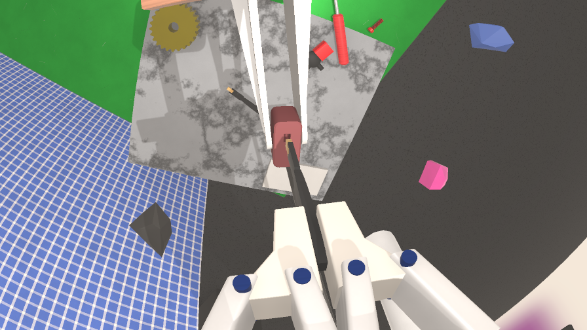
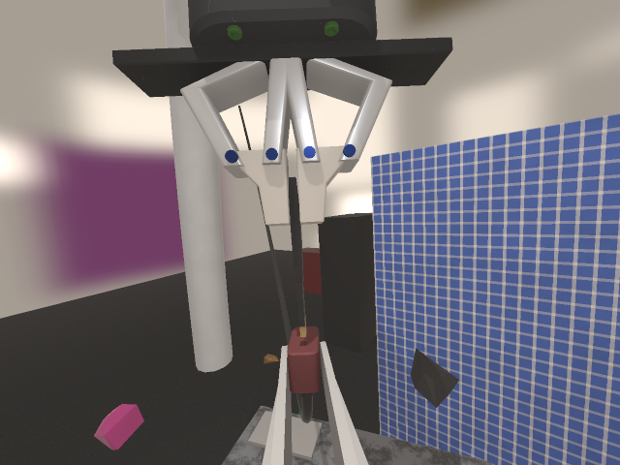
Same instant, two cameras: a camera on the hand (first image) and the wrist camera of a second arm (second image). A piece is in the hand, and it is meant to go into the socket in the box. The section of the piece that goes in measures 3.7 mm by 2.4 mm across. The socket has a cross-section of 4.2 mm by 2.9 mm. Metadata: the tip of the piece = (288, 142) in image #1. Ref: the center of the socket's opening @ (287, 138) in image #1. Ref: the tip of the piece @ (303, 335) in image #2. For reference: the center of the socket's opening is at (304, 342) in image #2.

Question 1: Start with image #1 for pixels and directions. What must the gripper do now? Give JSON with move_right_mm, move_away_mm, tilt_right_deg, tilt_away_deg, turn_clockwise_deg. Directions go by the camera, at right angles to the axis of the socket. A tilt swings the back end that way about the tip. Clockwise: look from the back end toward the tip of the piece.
{"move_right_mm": 0.0, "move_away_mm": 0.0, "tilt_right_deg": 0, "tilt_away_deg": 0, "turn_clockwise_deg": 0}
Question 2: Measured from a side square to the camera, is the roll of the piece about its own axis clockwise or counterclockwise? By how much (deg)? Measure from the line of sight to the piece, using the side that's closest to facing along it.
Hard to tell from this view: somewhere between 35 degrees clockwise and 1 degree clockwise. I'd look again from closer, or from another side.
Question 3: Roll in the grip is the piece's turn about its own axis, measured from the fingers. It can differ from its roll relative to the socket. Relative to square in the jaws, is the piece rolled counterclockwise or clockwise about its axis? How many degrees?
Unclear from this view: somewhere between 9 degrees clockwise and 26 degrees counterclockwise. I'd look again from closer, or from another side.
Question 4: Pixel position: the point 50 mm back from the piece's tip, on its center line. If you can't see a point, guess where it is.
(311, 227)
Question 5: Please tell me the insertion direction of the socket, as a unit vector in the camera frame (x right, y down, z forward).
[-0.15, -0.60, 0.79]
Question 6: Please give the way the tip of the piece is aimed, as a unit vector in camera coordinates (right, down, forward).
[-0.16, -0.60, 0.79]
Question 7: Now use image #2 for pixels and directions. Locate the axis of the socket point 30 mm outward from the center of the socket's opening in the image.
(299, 272)
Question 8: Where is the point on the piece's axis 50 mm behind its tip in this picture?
(295, 216)
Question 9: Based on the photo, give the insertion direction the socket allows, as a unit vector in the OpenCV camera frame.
[0.06, 1.00, 0.05]
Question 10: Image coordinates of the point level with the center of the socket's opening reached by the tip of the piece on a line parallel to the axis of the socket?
(304, 342)
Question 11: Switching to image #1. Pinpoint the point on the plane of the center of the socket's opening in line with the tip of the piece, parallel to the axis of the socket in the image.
(287, 138)
